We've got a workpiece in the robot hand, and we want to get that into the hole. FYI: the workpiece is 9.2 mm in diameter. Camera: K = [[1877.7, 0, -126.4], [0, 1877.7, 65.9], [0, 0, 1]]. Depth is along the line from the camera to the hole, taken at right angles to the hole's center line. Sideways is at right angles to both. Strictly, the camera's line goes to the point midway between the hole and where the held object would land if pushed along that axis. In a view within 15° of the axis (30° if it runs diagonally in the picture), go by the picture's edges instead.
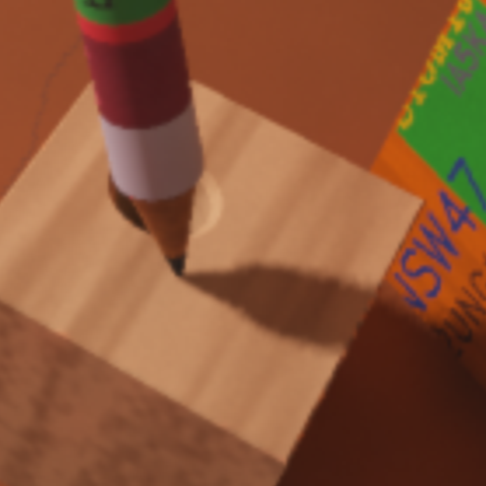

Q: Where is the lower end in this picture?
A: (179, 274)
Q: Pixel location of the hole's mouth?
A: (165, 193)
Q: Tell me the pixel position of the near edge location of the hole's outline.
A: (150, 227)
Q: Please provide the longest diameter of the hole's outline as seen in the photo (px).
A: 99 px
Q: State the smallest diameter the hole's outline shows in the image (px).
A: 73 px
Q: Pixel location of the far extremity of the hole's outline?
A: (179, 159)
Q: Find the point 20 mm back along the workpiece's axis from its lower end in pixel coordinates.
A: (150, 128)
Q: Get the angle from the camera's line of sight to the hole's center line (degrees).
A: 41 deg
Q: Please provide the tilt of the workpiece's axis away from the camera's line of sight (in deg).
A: 46 deg
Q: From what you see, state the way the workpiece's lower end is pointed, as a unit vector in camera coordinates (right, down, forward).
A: [0.24, 0.78, 0.58]
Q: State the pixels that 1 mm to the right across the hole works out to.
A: 9.4
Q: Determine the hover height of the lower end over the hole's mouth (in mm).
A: 0.3 mm
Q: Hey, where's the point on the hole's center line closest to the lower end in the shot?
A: (165, 191)
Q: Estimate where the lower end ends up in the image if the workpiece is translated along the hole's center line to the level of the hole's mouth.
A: (178, 275)
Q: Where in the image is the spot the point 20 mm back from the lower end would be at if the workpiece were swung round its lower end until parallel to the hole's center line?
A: (231, 153)
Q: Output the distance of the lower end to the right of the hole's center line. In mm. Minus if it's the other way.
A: 4.6
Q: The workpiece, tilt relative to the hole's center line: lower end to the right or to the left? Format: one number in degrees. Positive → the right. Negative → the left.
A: 24
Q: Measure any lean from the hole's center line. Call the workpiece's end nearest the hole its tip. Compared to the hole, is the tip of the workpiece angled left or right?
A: Right.
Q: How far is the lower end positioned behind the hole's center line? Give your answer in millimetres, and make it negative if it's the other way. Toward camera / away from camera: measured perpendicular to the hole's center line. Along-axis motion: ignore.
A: -10.0
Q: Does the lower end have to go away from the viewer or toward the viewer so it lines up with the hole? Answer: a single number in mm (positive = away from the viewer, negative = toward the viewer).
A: 10.0
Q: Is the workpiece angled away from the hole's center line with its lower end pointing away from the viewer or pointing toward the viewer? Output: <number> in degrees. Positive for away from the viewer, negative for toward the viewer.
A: -2
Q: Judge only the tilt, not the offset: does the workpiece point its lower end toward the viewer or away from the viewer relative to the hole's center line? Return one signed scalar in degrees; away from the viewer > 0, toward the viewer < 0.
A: -2
